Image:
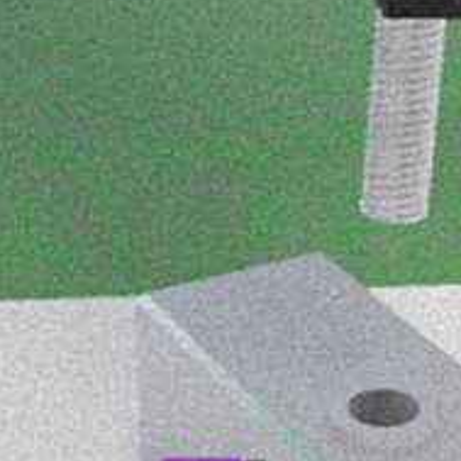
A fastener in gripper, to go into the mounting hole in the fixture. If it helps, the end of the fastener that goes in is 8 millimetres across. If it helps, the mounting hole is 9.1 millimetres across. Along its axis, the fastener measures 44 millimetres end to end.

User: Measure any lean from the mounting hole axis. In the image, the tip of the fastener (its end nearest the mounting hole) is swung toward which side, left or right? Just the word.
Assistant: left
